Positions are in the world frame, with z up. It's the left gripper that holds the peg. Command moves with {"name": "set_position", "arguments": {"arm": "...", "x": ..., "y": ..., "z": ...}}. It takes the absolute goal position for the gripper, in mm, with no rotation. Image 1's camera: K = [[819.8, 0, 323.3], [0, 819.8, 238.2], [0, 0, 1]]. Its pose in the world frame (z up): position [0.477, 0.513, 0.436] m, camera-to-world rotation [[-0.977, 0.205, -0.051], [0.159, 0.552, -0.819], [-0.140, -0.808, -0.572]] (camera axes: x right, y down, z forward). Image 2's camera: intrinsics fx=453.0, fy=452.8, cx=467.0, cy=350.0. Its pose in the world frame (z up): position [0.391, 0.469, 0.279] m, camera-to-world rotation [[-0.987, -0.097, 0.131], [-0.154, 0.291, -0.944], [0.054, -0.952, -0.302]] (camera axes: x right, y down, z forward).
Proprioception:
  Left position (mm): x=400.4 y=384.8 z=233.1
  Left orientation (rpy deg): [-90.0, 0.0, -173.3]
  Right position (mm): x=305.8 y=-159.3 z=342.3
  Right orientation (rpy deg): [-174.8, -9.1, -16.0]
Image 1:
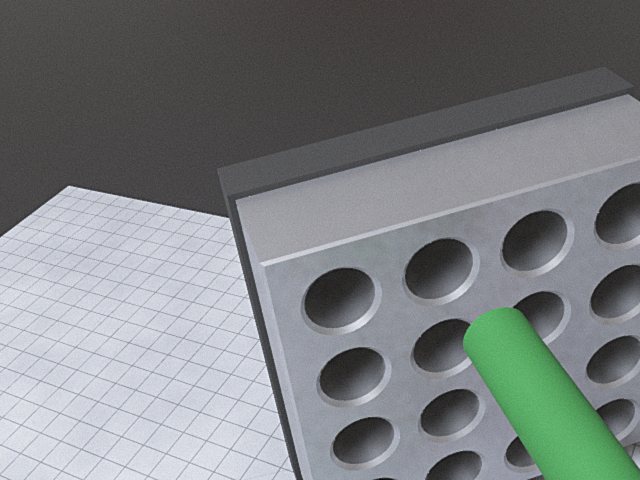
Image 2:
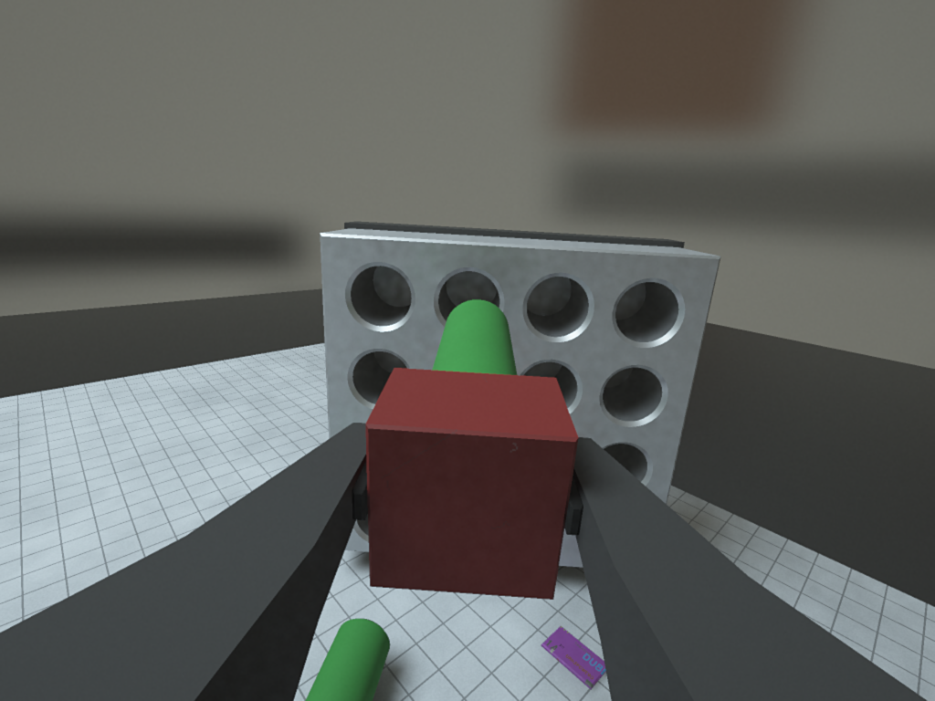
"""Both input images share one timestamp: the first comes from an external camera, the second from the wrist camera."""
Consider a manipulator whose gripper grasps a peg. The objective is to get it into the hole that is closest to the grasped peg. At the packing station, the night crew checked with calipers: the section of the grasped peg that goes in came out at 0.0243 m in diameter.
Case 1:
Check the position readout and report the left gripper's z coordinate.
233.1

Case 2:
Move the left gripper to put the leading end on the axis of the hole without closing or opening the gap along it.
{"name": "set_position", "arguments": {"arm": "left", "x": 404.9, "y": 385.3, "z": 236.0}}
